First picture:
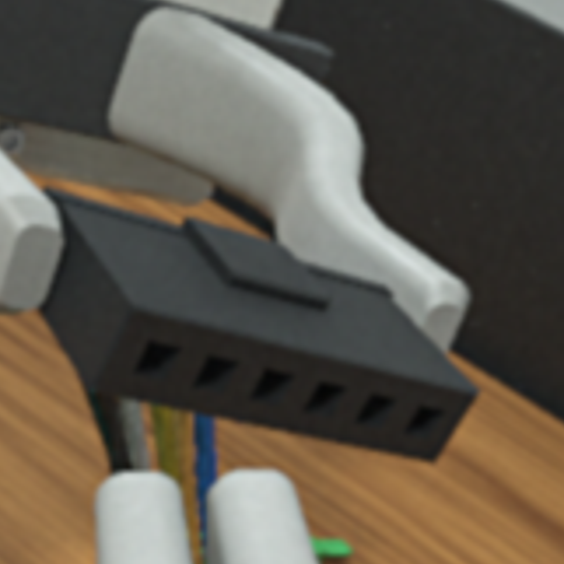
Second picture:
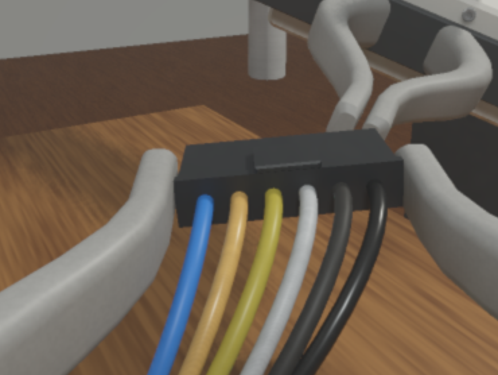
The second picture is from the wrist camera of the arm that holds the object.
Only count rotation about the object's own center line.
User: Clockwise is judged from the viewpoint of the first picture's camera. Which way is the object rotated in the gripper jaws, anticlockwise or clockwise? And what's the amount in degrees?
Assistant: clockwise, 4.3°

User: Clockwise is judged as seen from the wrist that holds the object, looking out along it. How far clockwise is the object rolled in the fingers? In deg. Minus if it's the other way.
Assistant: -4.3

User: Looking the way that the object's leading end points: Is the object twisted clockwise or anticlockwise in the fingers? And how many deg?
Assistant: anticlockwise, 4.3°

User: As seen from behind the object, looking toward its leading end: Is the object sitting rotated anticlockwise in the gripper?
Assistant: yes
